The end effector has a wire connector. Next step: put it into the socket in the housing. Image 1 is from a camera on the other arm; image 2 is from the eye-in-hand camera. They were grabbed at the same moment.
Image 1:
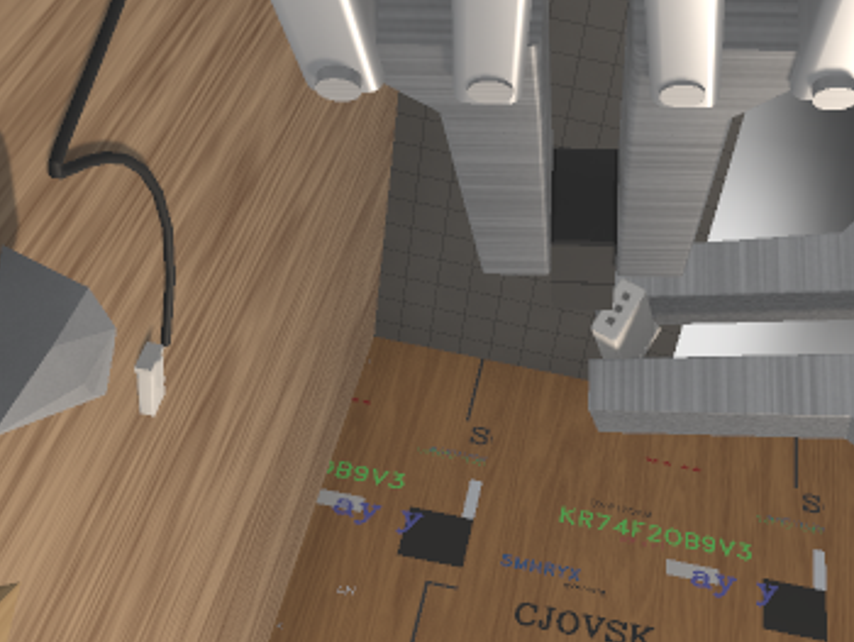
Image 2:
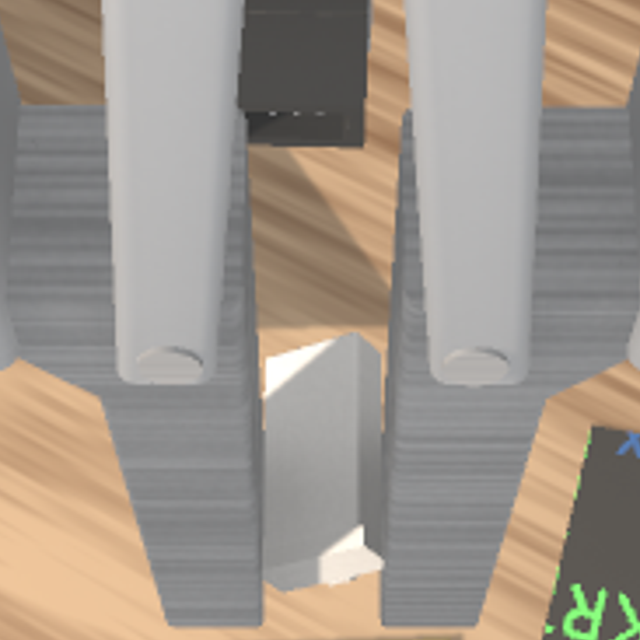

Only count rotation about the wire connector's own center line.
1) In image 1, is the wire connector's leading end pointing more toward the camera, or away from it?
Toward
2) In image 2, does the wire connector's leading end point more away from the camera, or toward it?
Away
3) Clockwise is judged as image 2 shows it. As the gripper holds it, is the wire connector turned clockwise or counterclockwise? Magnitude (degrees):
31° counterclockwise
